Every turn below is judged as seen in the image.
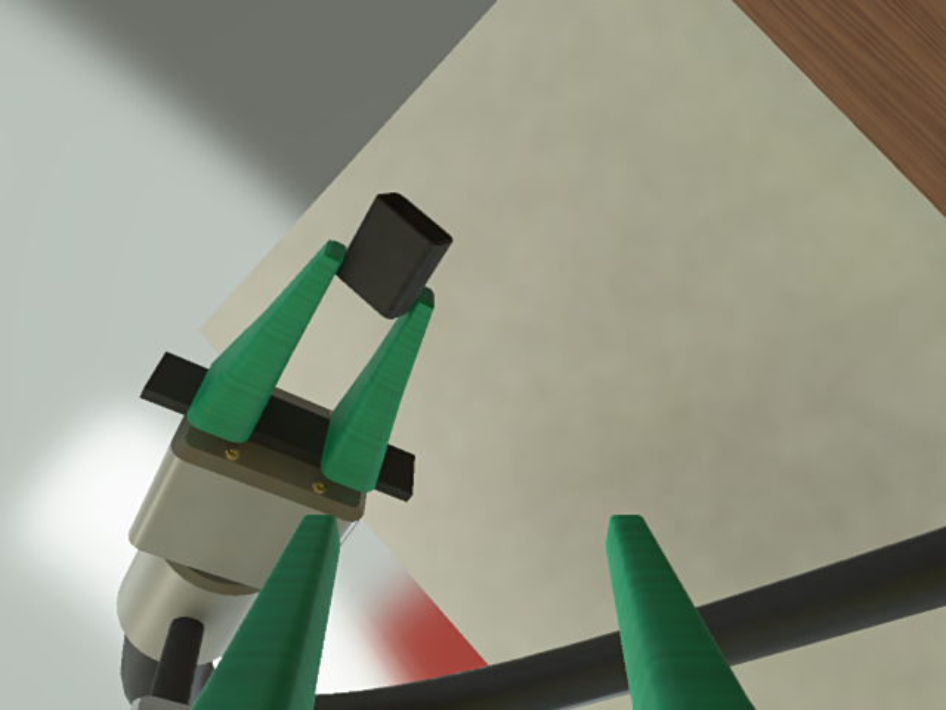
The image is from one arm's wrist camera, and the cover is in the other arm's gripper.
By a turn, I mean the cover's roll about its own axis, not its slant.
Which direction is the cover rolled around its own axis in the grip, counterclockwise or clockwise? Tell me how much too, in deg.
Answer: clockwise, 31°
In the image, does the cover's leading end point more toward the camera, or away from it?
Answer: toward
